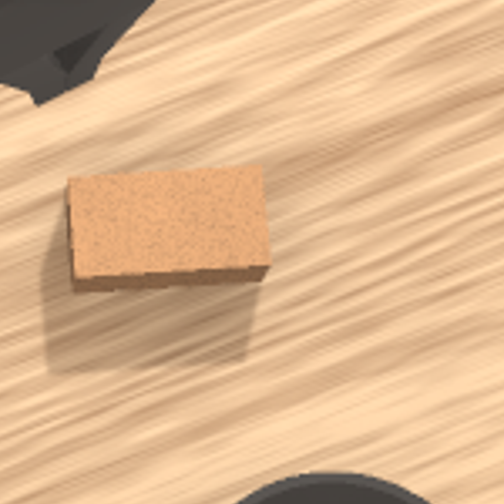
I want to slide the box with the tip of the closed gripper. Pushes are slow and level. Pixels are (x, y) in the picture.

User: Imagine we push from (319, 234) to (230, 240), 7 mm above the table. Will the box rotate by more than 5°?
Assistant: No.
